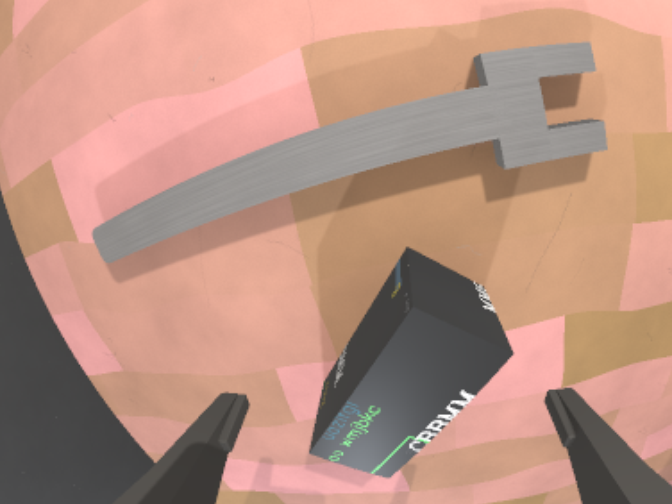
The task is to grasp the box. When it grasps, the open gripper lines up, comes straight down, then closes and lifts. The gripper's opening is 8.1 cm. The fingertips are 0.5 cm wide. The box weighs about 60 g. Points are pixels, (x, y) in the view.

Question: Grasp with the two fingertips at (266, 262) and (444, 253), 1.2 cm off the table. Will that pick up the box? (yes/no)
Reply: no
